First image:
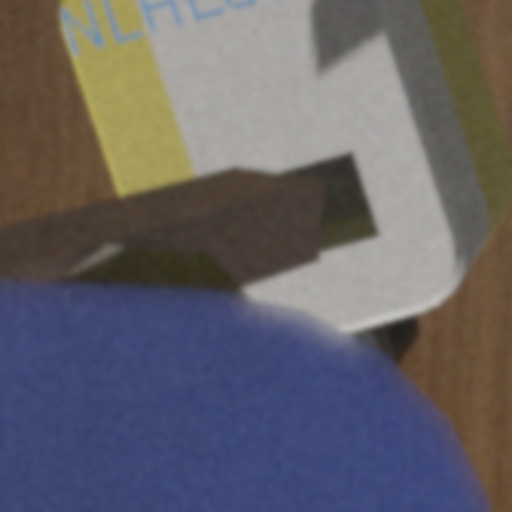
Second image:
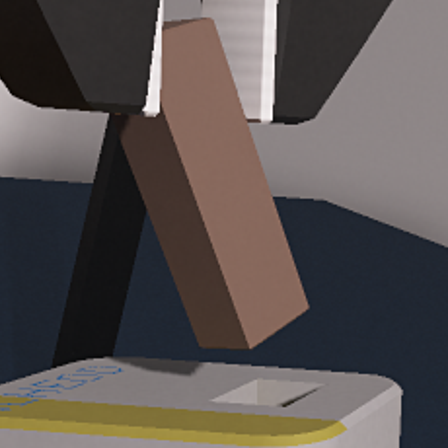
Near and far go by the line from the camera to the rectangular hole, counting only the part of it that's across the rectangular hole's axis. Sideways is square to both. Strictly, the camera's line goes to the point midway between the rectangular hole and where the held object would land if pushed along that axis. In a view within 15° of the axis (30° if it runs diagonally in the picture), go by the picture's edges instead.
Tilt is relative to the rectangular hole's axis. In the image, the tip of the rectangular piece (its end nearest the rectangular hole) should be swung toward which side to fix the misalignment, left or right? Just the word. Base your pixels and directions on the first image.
left
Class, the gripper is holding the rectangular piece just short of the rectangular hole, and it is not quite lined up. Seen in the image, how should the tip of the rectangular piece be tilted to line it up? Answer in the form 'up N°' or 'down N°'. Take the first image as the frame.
up 6°
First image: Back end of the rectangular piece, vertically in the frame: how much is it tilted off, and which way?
6°, up
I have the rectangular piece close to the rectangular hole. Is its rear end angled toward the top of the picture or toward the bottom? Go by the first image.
Top
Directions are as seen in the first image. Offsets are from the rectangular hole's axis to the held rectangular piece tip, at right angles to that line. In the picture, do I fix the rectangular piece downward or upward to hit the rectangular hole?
Fix it downward in the picture.
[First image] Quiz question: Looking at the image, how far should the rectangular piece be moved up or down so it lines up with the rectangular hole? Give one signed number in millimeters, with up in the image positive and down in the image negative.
-2 mm
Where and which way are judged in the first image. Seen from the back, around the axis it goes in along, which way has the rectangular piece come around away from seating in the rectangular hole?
Clockwise
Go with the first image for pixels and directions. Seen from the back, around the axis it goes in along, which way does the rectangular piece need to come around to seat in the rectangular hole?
Counterclockwise
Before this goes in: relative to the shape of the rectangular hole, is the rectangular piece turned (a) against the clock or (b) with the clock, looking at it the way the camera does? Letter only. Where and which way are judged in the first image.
b
